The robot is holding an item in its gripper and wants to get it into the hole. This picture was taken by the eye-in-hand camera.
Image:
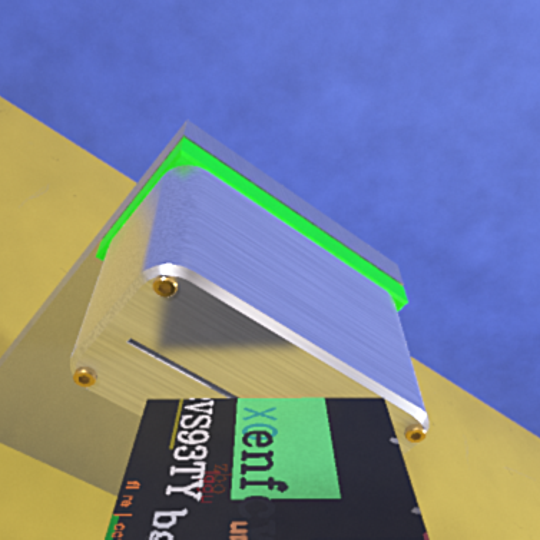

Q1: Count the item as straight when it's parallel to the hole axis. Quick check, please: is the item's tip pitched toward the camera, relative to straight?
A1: No

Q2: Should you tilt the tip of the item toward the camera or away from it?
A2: toward

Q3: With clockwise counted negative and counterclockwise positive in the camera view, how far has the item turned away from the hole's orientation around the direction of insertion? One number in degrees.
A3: +38.2°

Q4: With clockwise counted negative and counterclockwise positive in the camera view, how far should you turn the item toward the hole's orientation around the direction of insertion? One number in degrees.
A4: -38.2°

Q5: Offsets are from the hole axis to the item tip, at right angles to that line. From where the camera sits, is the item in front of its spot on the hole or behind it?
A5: in front

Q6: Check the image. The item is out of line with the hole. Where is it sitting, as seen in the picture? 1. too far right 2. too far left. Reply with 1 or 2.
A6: 1

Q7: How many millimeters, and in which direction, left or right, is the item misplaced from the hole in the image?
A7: 9.9 mm, right

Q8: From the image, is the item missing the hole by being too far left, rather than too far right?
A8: No
